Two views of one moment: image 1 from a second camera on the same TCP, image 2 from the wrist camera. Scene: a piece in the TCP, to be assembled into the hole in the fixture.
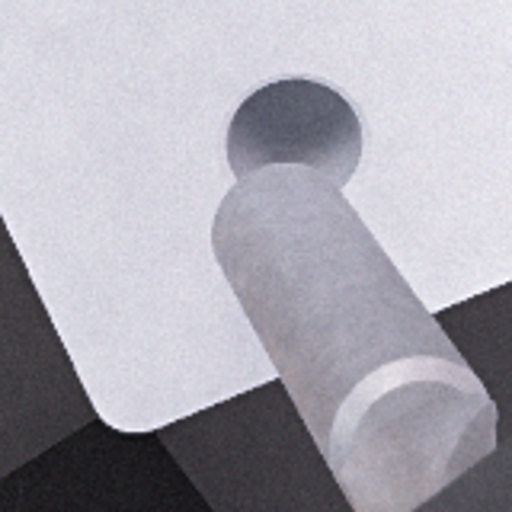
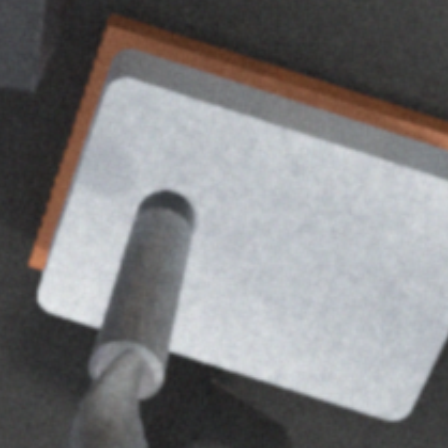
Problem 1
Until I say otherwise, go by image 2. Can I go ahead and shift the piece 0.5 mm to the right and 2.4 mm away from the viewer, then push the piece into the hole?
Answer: No. Swing the piece's rear end 7 degrees to the right and 9 degrees toward the viewer, pivoting on its leading end. Then make that move, and push it straight in.
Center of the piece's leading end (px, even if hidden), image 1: [278, 225]
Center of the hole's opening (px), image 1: [294, 146]
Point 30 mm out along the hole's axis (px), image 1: [303, 294]
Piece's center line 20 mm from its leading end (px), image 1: [343, 328]
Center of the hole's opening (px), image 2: [165, 219]
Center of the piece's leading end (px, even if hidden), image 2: [161, 231]
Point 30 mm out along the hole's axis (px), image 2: [165, 292]
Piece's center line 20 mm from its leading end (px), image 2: [144, 299]
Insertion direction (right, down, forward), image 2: [0.09, -0.32, 0.94]
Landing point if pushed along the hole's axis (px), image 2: [162, 206]
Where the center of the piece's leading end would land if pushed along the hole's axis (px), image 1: [276, 171]
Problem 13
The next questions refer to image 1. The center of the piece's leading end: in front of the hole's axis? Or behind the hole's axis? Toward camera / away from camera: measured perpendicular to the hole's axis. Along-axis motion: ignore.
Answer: Behind
